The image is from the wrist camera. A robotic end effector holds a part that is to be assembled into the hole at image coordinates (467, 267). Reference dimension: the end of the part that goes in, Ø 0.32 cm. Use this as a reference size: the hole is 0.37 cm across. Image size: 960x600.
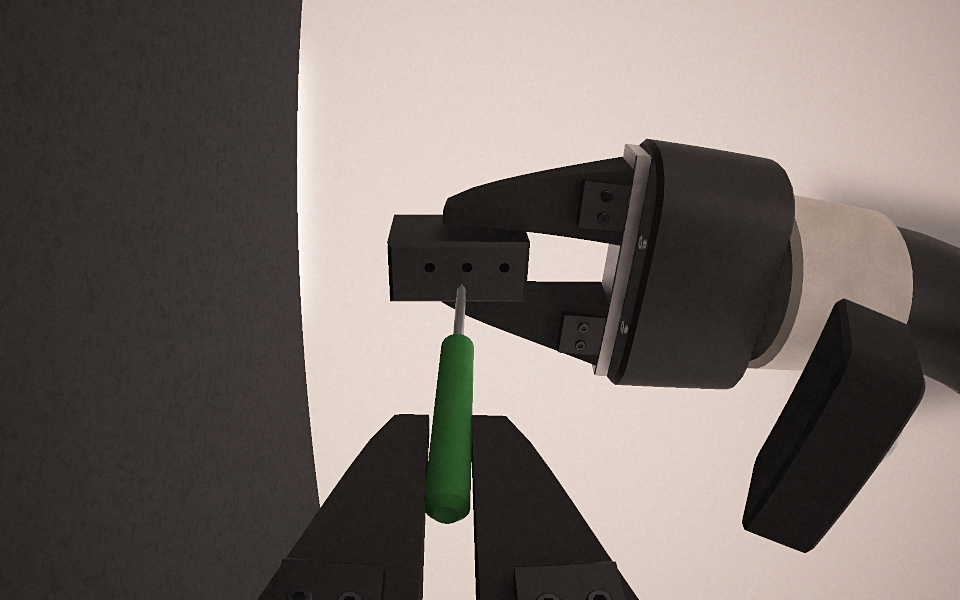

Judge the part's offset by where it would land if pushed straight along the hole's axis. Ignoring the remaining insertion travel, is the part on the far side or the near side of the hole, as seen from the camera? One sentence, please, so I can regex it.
It is on the far side.
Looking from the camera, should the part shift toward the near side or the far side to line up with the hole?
Near side
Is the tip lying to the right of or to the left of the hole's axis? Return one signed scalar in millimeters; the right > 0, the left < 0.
-2
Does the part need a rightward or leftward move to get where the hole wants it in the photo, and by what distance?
Rightward, 2 mm
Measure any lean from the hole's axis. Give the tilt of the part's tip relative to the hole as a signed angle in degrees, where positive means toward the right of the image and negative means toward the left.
+3°
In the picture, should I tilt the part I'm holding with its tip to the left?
Yes
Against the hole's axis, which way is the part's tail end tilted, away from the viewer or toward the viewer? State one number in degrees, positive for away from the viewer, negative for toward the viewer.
-1
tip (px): (461, 284)
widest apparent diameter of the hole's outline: 11 px
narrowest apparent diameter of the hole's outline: 10 px
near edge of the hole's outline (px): (466, 262)
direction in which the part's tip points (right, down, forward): [0.01, -0.48, 0.88]
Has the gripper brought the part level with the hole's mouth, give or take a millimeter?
yes
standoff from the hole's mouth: 0 mm
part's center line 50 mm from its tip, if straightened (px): (467, 368)
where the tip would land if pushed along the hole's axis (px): (461, 284)
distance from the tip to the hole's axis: 7 mm
